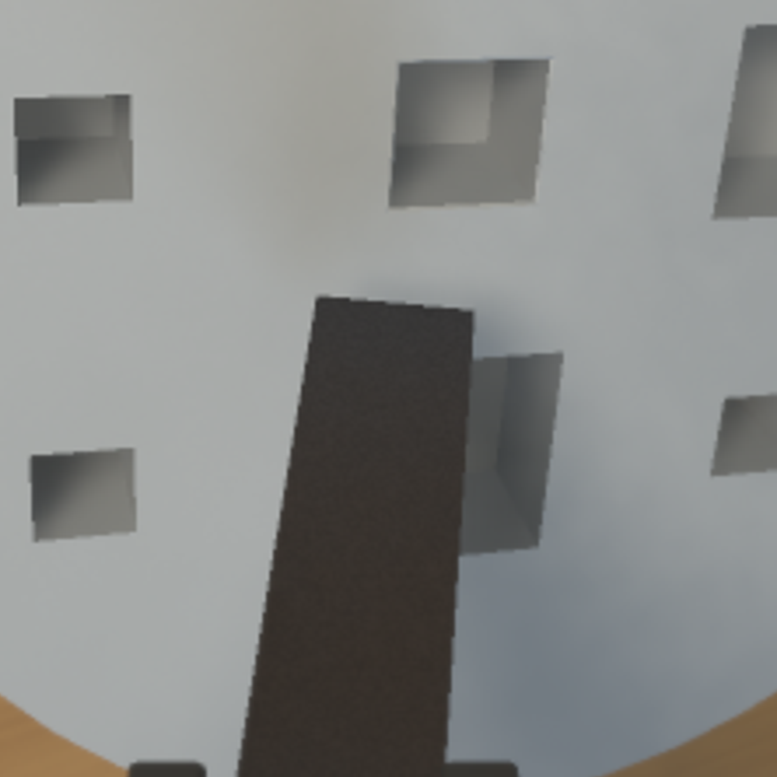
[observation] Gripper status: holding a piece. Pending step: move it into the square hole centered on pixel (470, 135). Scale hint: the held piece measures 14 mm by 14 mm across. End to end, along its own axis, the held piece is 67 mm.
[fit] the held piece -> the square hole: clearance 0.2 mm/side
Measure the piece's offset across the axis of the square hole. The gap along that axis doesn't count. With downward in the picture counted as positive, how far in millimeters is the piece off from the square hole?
+17 mm
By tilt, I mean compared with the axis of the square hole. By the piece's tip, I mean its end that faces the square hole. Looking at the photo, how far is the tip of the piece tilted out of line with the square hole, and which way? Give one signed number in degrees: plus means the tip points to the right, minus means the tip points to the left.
19°
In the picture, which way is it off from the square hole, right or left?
left
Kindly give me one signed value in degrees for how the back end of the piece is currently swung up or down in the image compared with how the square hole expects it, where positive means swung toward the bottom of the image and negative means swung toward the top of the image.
+15°
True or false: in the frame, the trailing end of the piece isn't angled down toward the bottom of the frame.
False
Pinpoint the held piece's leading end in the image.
(391, 358)
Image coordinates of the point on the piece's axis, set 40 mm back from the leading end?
(347, 745)
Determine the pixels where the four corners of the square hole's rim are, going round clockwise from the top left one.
(400, 63), (551, 59), (534, 202), (390, 209)
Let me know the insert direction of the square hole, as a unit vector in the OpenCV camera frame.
[-0.25, -0.46, 0.85]
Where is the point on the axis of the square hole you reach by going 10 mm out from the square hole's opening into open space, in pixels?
(503, 178)
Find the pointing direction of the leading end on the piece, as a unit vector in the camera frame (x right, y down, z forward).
[0.09, -0.68, 0.73]
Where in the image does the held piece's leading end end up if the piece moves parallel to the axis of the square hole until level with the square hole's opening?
(363, 305)
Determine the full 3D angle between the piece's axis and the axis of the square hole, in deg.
24°
